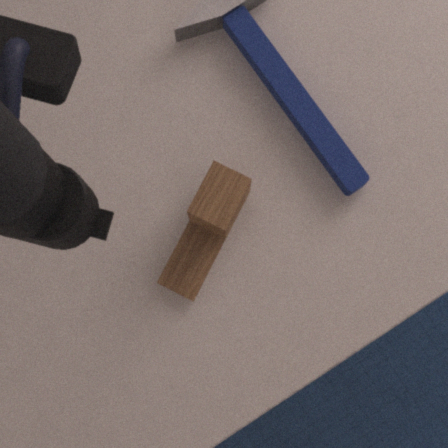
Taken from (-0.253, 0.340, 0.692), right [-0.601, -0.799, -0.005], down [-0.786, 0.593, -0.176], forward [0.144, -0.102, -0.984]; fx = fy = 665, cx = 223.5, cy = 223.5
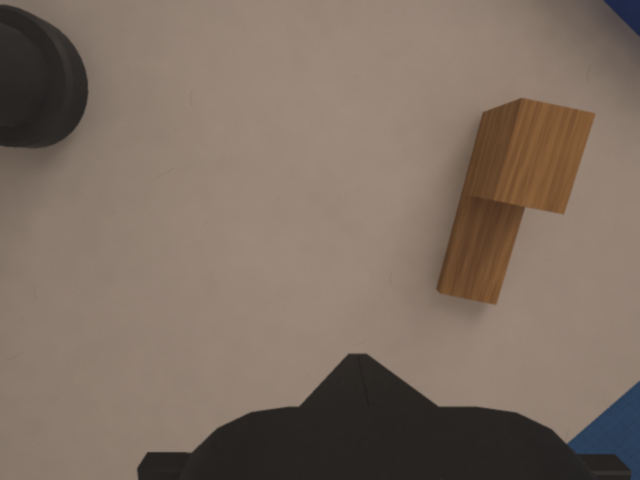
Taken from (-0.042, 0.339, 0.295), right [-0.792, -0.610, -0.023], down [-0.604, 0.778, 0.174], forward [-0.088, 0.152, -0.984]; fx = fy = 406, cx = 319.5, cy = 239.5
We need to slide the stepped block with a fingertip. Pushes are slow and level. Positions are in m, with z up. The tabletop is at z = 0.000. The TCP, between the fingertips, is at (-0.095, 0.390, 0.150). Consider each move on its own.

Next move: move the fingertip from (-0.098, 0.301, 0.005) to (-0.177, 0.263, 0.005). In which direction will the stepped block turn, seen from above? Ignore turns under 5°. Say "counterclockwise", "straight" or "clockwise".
counterclockwise

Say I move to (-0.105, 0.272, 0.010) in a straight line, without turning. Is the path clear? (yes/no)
no

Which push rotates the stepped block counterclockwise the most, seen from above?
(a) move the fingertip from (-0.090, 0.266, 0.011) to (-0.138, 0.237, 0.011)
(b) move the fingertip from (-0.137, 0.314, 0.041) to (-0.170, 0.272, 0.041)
(b)

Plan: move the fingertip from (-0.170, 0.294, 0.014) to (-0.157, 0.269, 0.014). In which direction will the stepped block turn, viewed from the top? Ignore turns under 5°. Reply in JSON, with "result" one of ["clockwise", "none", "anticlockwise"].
{"result": "anticlockwise"}
